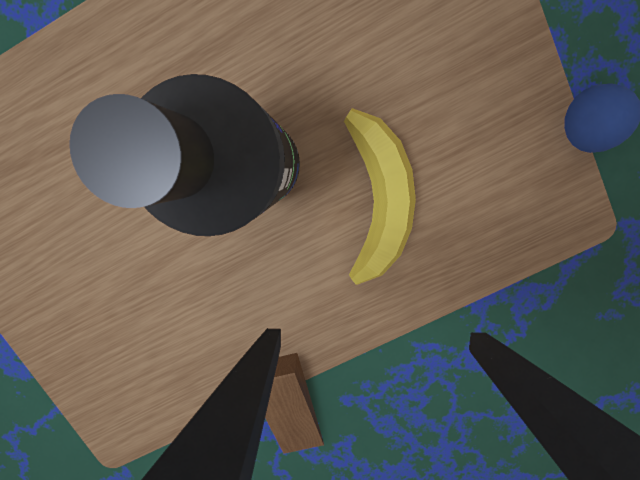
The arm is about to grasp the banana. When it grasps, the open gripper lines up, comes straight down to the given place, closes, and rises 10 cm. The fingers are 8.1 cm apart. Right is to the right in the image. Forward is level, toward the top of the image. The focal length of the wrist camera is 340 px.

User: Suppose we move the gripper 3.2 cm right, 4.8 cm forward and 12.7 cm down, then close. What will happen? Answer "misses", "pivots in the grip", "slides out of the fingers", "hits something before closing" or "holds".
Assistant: holds

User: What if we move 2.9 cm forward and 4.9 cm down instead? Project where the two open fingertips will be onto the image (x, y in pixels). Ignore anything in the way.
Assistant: (290, 246) and (436, 248)

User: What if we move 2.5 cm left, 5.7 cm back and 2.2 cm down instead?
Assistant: (241, 415) and (394, 418)

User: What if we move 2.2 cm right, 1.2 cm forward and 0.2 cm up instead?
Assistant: (333, 313) and (528, 317)

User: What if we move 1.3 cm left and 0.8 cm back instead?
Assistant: (252, 353) and (439, 356)

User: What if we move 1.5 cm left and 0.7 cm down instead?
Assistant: (248, 329) and (428, 332)

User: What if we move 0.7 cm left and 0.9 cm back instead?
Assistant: (265, 355) and (452, 359)

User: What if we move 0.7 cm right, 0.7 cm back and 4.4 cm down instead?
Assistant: (302, 310) and (447, 313)

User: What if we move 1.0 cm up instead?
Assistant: (278, 348) and (480, 352)
